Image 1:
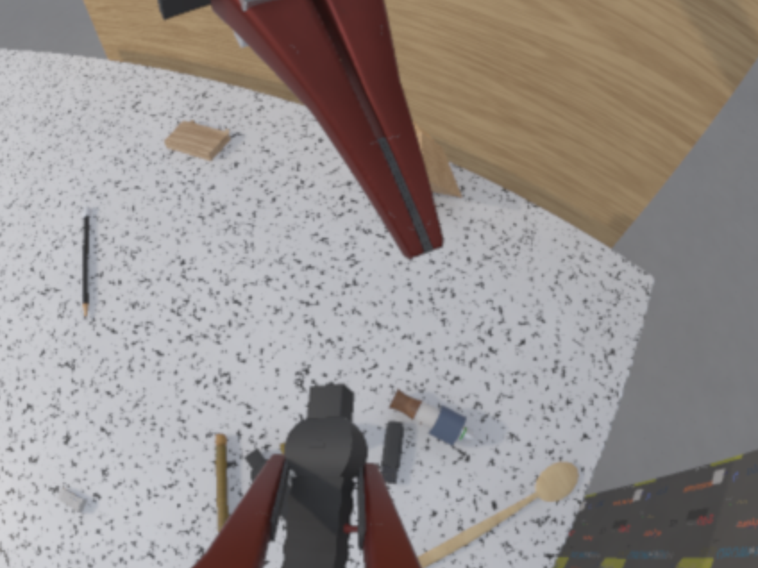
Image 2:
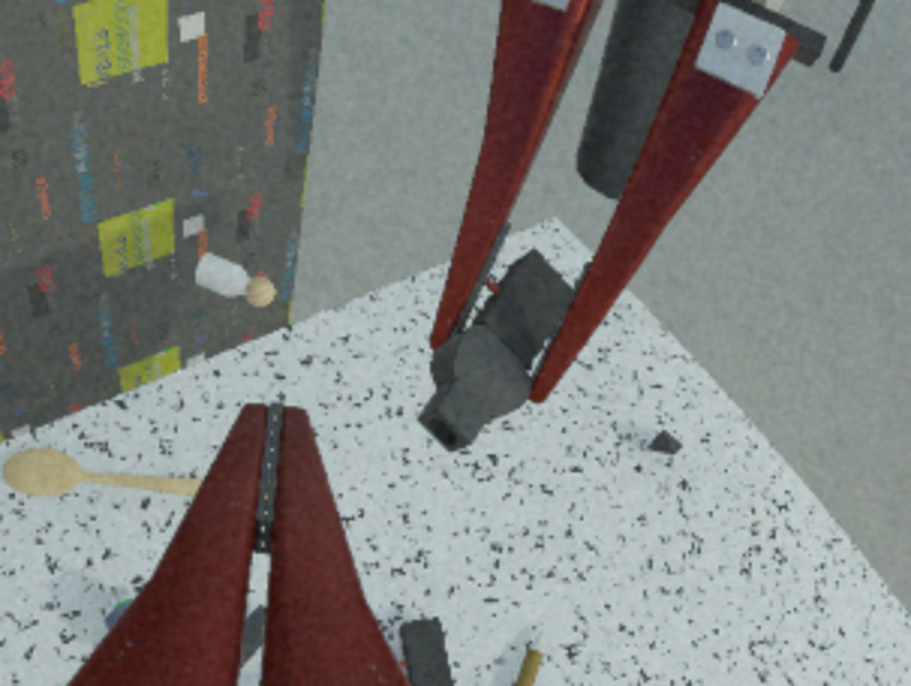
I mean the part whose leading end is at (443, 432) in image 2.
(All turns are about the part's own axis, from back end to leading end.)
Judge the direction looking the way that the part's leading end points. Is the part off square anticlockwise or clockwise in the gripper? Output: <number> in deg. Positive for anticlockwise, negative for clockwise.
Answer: +28.0
